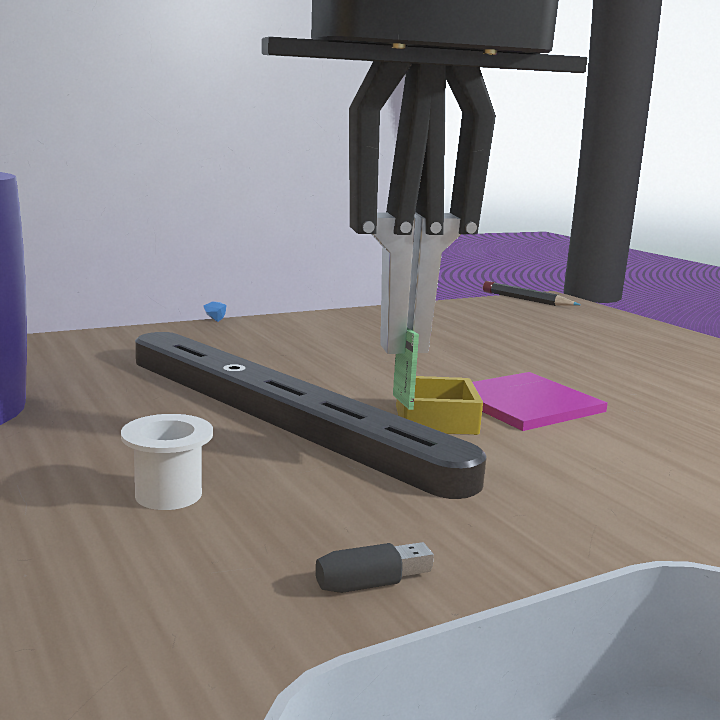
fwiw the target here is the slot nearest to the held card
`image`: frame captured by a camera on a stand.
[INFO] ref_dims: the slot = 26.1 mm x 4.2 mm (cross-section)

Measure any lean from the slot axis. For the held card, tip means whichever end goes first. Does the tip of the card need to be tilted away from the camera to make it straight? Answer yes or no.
yes
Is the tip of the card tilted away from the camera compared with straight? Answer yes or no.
no
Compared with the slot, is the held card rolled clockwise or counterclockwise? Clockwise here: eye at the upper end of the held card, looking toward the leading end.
Clockwise
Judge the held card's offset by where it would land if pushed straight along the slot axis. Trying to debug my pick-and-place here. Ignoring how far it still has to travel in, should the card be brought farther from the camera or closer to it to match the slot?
Closer
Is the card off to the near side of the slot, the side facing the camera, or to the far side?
far
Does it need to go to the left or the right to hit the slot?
right
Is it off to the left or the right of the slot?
left
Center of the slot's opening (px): (408, 435)
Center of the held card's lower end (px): (402, 402)
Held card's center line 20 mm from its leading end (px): (405, 356)
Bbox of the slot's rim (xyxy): [383, 425, 436, 446]
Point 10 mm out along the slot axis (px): (410, 413)
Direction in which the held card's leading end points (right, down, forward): [-0.06, 0.98, 0.19]
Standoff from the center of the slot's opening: 14 mm
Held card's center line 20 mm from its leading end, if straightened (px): (406, 358)
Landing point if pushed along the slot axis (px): (400, 431)
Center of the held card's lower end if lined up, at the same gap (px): (411, 405)
